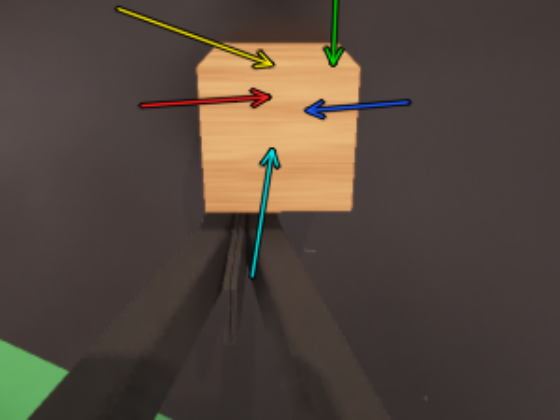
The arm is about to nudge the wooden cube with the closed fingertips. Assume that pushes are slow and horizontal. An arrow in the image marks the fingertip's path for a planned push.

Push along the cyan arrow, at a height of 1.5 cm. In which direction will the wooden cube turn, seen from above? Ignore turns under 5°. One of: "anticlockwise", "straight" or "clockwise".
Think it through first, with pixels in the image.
The push goes from (252, 277) to (272, 150).
In the image, it goes mostly up.
The center of mass is at (278, 119).
The push's line passes through the center of mass.
Pushing up, through the center of mass, slides it with almost no turn.
Answer: straight
